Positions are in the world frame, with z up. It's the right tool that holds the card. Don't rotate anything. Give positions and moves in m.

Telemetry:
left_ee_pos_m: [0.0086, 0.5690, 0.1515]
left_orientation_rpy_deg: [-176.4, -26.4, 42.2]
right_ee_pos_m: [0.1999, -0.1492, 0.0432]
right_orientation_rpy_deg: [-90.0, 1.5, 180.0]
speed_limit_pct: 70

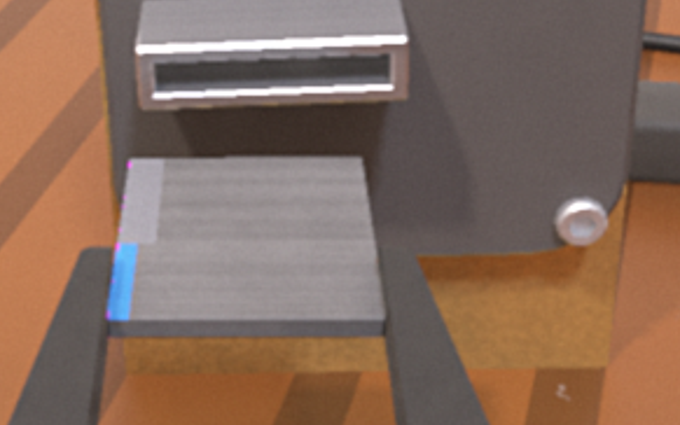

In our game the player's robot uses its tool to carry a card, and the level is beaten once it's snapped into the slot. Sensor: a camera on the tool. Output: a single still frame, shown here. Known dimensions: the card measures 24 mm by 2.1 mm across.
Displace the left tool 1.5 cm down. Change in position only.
[0.0000, 0.0000, -0.0150]
